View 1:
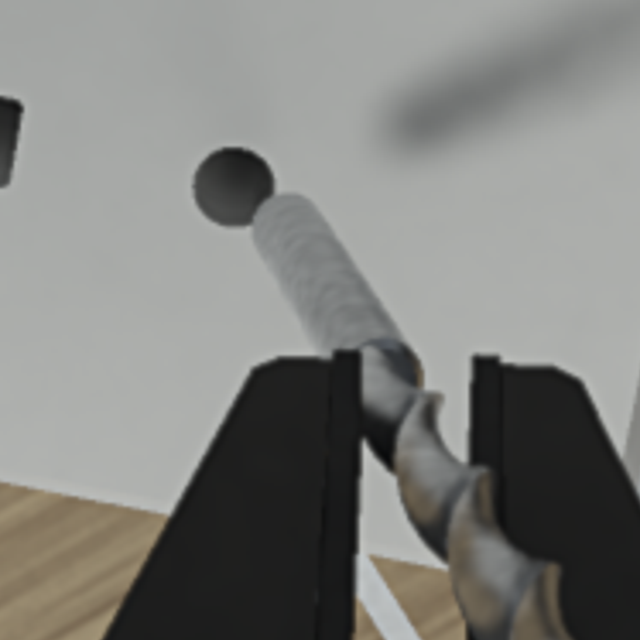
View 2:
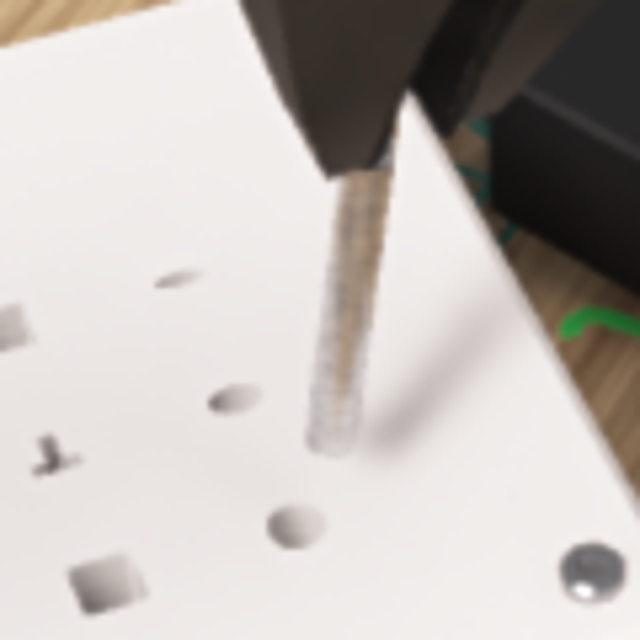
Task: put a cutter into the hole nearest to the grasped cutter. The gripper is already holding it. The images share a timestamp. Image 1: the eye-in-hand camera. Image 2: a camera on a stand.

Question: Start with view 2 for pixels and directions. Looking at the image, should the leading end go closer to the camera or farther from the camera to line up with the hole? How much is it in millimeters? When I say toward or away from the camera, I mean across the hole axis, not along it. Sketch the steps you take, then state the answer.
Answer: View 2: leading end at [329, 446], hole at [296, 526]
View 1: leading end at [286, 227], hole at [234, 187]
Let g be the gap along the axis, d the offset away from view 2's camera, and s the offset to the right in view 2
s ≈ 2.4 mm
In view 2 it looks 4.7 mm out along the axis: 0.65 g + 0.76 d - 0.01 s = 4.7
In view 1 it looks 1.2 mm out along the axis: 0.31 g - 0.92 d + 0.23 s = 1.2
Solving: g = 5.8 mm, d = 1.3 mm
Answer: 1.3 mm closer
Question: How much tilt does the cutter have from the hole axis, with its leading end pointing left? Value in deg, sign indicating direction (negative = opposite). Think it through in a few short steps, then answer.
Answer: Leading end at [329, 446]
20 mm back along its center line: [365, 180]
If it were straight, that would be at [312, 214]
The difference has a component of 55.8 px right
At about 17.3 px/mm, that's 55.8 / 17.3 = 3.2 mm
Its back end leans asin(3.2 / 20) = 9° that way, so its leading end points left
Answer: 9
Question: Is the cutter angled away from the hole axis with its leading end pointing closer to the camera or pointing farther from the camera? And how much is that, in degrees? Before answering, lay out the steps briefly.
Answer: Leading end at [329, 446]
20 mm back along its center line: [365, 180]
If it were straight, that would be at [312, 214]
The difference has a component of 36.1 px farther from the camera
At about 12.1 px/mm, that's 36.1 / 12.1 = 3.0 mm
Its back end leans asin(3.0 / 20) = 9° that way, so its leading end points closer to the camera
Answer: 9 degrees closer
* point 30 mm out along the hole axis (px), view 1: [174, 446]
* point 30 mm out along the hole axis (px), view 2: [267, 180]
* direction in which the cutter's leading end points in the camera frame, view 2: [-0.15, 0.77, 0.62]
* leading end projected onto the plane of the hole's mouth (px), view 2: [333, 507]
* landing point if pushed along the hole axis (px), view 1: [293, 186]
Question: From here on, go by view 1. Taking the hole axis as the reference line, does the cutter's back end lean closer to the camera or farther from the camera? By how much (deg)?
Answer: 6 degrees closer
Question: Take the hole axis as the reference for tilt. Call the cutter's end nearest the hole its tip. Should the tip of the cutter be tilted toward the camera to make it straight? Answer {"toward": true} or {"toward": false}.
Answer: {"toward": true}
